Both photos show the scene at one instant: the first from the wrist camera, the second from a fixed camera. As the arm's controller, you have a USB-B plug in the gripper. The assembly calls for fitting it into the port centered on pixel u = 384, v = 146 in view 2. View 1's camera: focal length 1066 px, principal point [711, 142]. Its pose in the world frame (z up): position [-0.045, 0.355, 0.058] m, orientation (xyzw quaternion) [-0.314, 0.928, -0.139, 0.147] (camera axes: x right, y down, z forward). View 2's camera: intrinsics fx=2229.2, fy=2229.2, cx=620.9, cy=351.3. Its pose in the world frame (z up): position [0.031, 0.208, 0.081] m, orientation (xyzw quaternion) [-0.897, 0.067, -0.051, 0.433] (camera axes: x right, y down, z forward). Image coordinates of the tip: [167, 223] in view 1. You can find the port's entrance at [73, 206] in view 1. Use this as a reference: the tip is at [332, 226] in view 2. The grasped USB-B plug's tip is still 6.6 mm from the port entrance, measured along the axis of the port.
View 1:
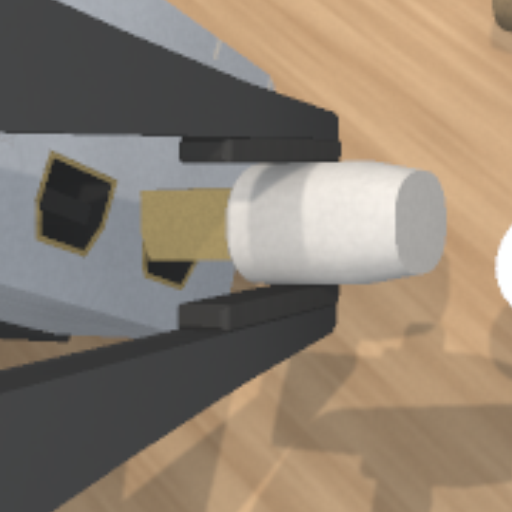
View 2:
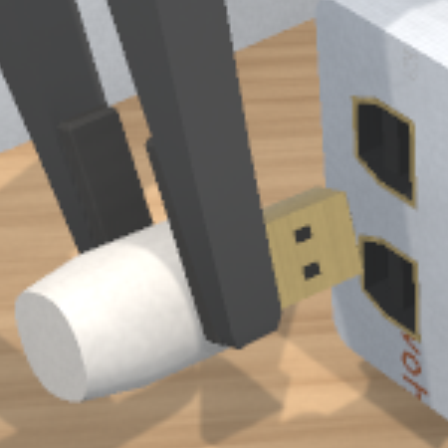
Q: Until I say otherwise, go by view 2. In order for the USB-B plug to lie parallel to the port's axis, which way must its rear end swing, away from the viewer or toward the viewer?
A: Away
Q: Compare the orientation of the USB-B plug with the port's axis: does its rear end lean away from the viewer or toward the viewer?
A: Toward
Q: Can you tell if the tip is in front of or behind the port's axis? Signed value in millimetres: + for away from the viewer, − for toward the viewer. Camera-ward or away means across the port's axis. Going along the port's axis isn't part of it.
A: 4
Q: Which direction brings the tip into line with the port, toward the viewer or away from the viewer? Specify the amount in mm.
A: Toward, 4 mm
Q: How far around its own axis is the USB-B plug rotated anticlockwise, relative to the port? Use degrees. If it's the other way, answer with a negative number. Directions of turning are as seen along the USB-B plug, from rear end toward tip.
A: 20
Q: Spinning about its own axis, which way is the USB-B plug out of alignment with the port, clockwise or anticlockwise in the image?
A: It's out anticlockwise.
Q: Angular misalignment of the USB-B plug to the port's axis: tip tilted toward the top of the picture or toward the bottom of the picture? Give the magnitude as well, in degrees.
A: Down, 2°
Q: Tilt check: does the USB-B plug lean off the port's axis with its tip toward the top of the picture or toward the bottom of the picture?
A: Down
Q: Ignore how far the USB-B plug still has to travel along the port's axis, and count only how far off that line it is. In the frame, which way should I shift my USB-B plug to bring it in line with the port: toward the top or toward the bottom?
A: top
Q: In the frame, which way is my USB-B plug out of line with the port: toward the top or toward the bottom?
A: bottom
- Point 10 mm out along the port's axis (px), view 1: [157, 208]
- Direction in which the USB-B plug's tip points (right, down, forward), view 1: [-0.97, 0.02, 0.25]
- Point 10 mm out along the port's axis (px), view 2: [298, 186]
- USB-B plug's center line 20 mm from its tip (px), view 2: [153, 303]
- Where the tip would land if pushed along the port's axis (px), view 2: [387, 200]
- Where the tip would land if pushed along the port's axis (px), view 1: [114, 221]
